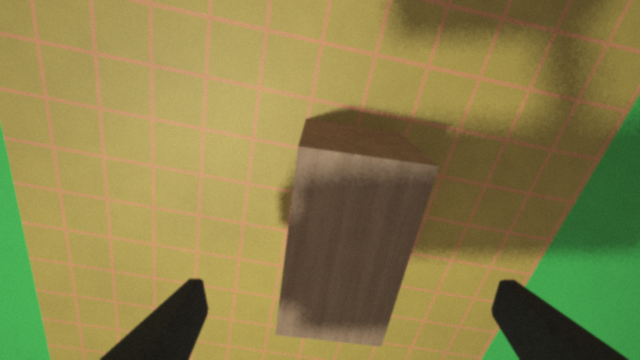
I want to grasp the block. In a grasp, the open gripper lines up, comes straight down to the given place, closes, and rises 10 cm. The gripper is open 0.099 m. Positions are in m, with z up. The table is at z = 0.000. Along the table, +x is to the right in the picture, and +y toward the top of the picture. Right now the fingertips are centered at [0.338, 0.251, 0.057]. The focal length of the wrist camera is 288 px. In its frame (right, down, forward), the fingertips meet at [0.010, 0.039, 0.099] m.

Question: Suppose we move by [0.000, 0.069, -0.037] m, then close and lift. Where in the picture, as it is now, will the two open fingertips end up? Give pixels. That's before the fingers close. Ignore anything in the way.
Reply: [215, 78] and [479, 78]

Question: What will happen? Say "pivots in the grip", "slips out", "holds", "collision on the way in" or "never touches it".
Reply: never touches it
